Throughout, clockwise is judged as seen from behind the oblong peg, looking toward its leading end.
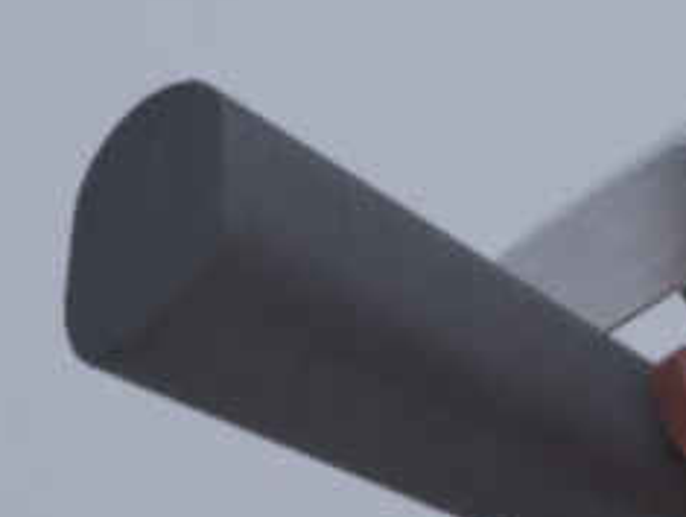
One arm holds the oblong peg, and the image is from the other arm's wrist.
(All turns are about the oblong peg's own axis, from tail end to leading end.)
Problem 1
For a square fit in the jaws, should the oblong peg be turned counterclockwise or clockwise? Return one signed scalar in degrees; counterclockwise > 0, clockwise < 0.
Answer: -6
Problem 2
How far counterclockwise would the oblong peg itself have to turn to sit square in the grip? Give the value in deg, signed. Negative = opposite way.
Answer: -6
